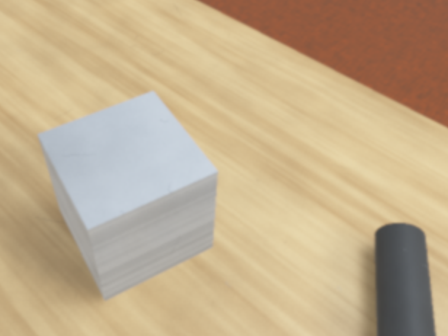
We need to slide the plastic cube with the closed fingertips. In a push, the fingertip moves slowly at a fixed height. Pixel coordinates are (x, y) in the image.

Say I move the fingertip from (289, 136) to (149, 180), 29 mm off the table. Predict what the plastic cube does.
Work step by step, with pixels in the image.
In the image, it goes mostly left.
The center of mass is at (129, 193). Projected to the push's height, it's at (128, 186).
The push's line passes through the center of mass.
Pushing left, through the center of mass, slides it with almost no turn.
Answer: It slides along with almost no turn.
